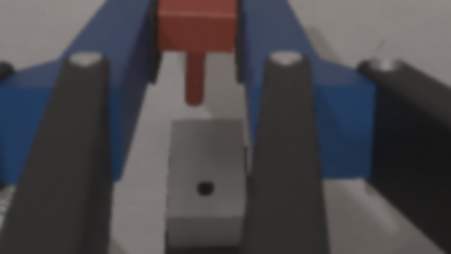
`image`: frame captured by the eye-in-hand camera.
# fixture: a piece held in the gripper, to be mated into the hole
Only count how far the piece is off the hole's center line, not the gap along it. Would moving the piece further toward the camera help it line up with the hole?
No
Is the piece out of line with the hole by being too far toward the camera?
Yes
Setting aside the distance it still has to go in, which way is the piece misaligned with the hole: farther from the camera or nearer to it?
Nearer
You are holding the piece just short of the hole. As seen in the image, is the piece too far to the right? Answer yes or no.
No
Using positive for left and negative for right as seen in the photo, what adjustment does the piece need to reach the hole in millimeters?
-2.2 mm
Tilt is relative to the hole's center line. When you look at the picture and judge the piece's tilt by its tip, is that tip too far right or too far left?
The tip is too far left.
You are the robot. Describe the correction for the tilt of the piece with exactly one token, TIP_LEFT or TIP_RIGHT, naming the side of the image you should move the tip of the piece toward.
TIP_RIGHT
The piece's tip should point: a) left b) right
b
